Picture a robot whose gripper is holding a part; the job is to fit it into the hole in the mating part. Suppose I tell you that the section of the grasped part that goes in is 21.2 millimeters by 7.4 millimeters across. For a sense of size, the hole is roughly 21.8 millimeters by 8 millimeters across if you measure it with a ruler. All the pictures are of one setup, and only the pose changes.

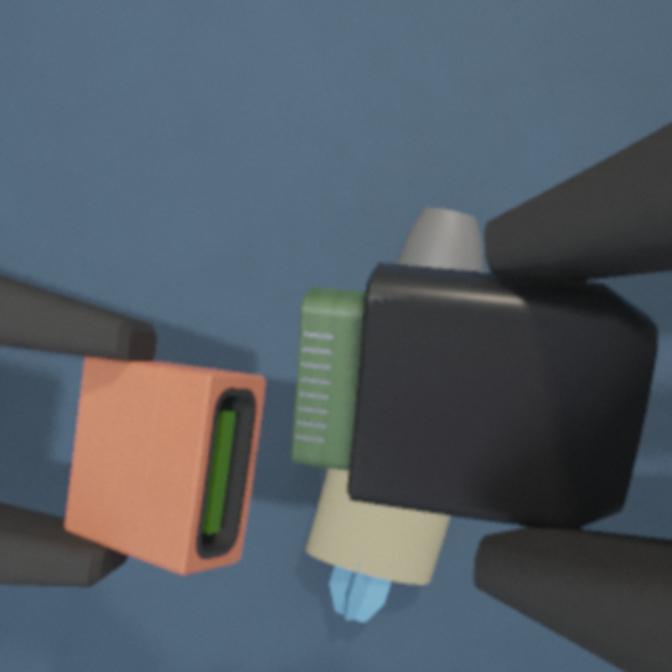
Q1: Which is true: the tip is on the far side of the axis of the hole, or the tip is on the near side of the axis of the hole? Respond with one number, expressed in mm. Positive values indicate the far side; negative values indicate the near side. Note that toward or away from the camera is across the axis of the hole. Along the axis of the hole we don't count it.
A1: -7
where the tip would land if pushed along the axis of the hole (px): x=219, y=365

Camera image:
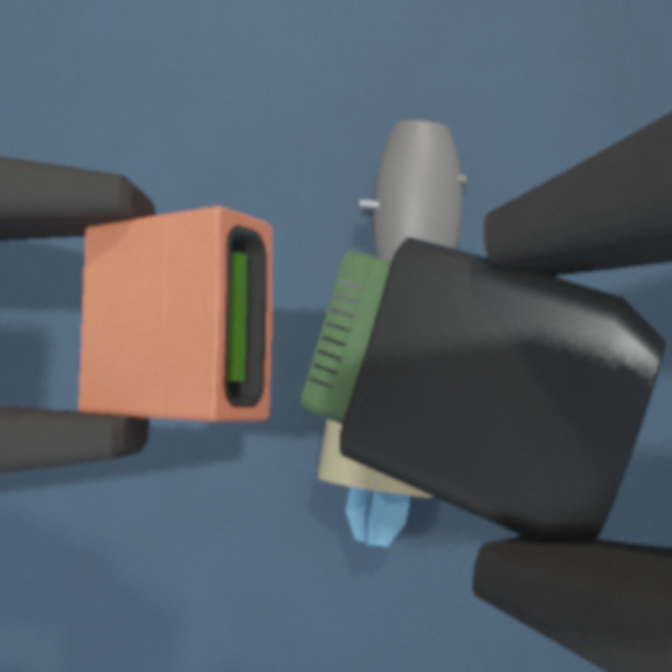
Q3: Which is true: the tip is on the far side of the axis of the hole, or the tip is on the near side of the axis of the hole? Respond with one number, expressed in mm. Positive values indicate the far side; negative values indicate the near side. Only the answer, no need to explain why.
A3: 5
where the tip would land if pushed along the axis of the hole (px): x=266, y=332

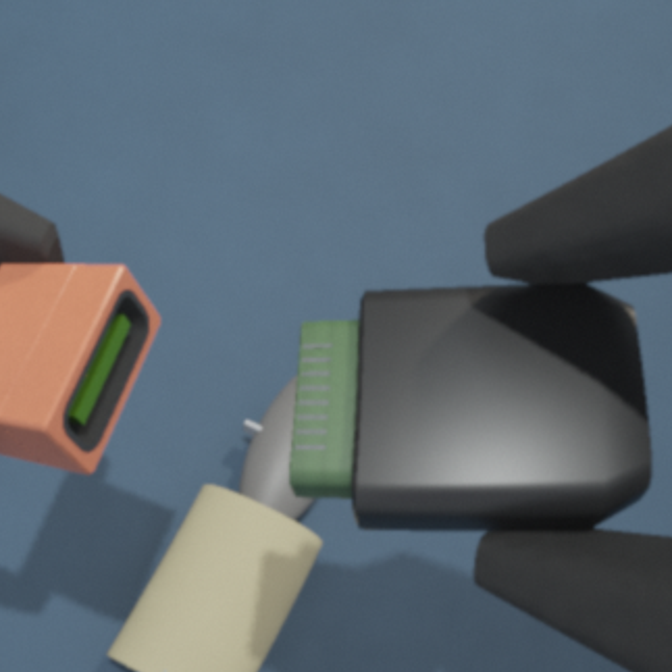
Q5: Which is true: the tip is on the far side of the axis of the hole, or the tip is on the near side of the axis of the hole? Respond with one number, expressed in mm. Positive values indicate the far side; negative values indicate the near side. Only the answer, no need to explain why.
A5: 0
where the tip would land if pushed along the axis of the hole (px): x=109, y=384

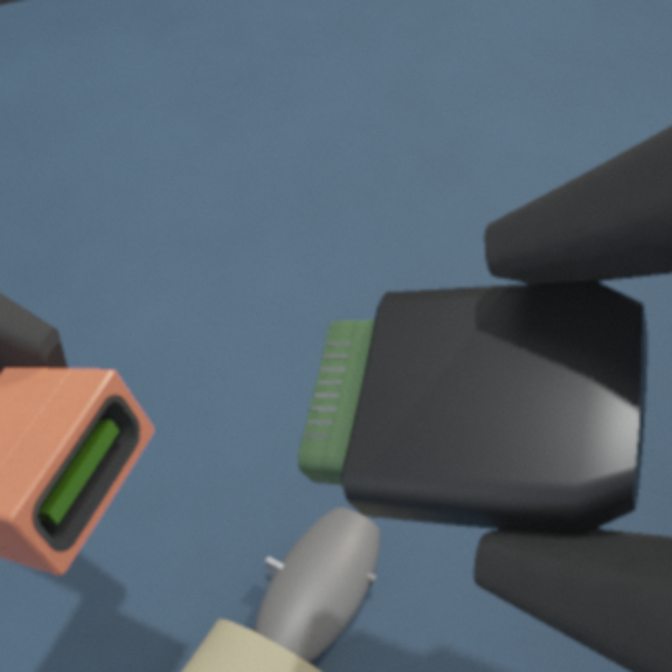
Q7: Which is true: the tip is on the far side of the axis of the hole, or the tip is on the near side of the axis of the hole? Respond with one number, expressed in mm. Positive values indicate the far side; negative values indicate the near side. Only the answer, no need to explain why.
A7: 14
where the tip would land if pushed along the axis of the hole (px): x=161, y=395

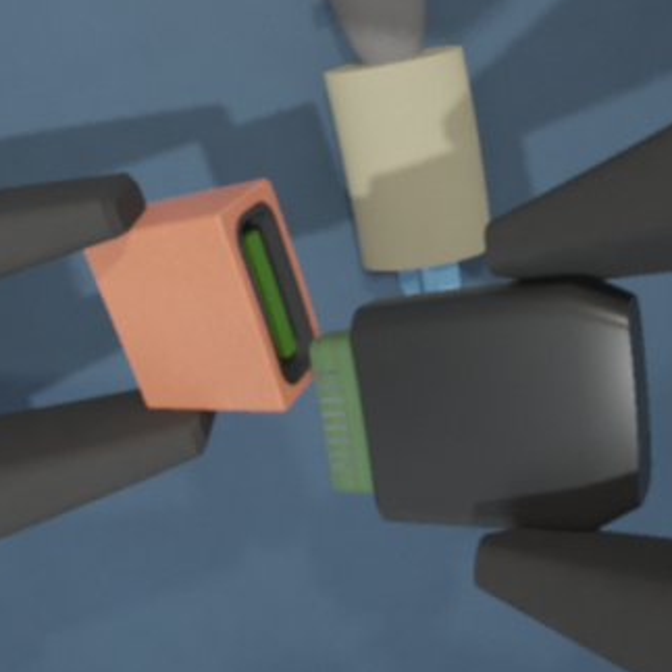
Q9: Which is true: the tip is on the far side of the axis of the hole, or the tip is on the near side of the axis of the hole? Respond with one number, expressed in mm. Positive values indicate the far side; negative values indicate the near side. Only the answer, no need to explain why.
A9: 8
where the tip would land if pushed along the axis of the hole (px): x=314, y=411

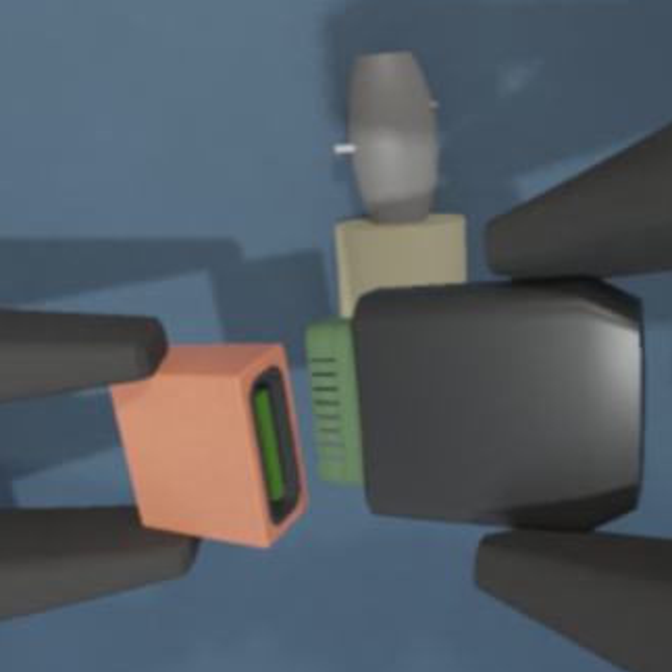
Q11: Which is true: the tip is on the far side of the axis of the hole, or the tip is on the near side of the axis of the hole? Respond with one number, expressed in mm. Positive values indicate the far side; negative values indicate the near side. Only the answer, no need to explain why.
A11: -7
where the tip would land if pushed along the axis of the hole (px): x=253, y=398

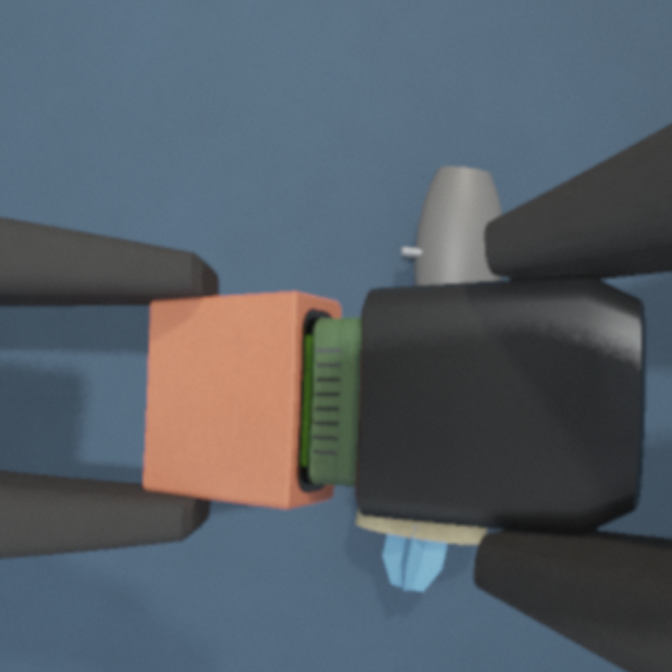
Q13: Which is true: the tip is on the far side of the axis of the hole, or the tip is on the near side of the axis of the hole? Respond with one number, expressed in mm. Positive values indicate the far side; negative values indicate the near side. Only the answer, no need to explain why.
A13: 0
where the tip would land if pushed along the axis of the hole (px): x=317, y=400

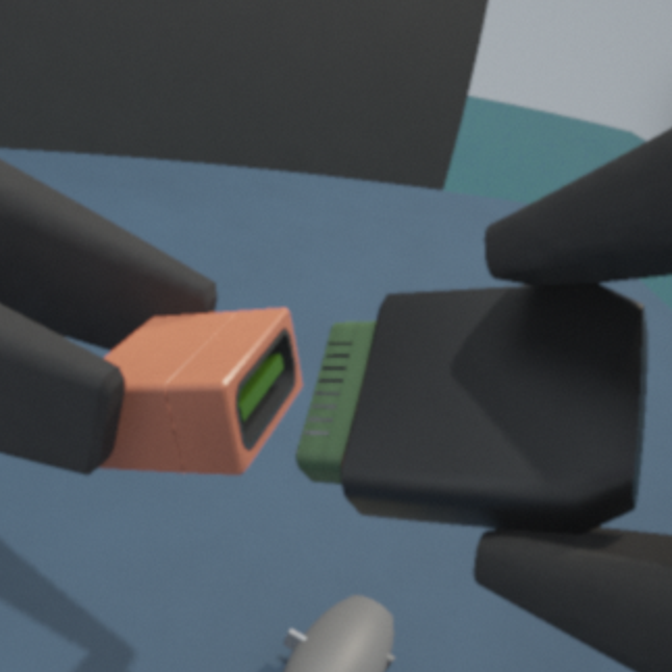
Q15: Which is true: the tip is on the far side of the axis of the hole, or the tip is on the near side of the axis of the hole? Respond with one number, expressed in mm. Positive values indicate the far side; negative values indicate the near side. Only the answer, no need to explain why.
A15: -4
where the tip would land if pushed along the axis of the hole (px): x=257, y=401
